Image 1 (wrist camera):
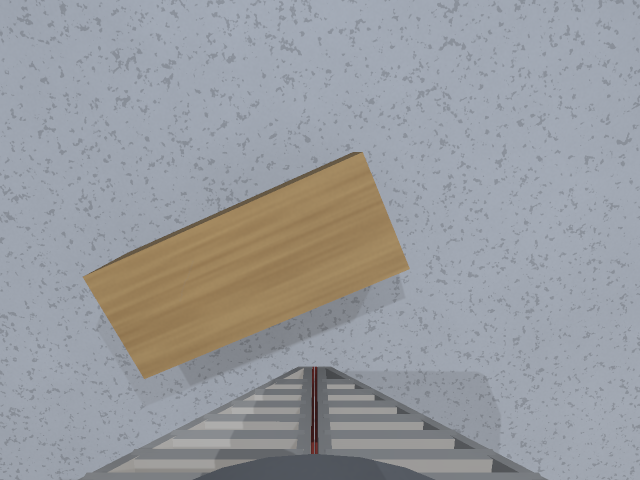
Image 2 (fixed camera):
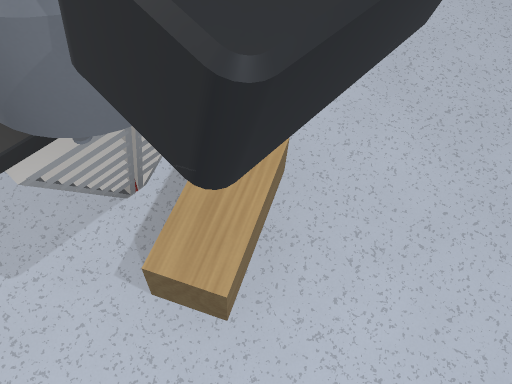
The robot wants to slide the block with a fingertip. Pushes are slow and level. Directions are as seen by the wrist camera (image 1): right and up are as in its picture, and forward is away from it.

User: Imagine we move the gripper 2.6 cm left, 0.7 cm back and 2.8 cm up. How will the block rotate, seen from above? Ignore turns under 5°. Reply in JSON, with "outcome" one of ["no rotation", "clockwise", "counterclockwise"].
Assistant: {"outcome": "clockwise"}
